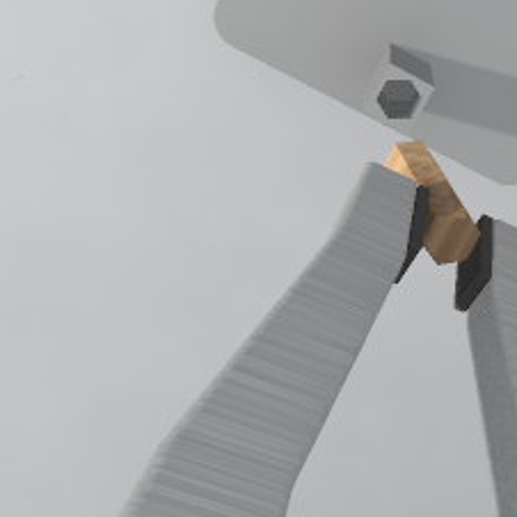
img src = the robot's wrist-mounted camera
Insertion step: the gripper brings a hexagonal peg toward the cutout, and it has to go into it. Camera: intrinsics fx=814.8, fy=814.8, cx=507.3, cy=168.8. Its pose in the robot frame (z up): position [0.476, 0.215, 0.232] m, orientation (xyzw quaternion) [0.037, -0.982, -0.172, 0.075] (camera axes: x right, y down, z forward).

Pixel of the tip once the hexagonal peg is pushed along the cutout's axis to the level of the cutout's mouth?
(405,116)
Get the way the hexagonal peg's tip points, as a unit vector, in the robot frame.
[0.18, -0.03, -0.98]
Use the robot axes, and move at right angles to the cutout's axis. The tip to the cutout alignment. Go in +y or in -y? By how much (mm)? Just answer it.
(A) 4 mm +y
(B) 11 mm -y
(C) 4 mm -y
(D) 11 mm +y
C
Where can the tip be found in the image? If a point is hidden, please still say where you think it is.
(408,161)
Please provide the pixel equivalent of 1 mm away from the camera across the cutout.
3.8
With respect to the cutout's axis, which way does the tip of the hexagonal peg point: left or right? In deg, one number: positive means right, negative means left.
-10.3
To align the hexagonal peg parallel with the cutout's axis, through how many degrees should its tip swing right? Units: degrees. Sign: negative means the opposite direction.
10.3
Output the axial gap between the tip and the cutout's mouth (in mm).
35
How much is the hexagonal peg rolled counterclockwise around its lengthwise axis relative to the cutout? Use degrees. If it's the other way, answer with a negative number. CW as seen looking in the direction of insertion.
1.8
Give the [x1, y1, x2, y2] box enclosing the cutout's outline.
[377, 79, 421, 118]
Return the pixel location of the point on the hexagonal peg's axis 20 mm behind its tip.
(429,199)
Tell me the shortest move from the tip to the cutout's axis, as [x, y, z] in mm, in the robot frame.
[1.9, -4.3, 0.0]
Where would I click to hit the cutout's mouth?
(399,99)
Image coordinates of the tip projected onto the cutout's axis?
(401,142)
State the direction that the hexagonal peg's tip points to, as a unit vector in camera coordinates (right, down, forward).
[-0.31, -0.37, 0.87]
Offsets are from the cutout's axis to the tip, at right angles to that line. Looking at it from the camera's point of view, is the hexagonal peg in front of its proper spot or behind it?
behind
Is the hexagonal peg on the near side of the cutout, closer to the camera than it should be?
No
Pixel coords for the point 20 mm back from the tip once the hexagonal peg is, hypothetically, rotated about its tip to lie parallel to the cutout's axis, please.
(411,196)
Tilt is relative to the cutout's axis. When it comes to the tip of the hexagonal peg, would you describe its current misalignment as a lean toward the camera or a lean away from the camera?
Toward
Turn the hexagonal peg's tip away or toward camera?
away
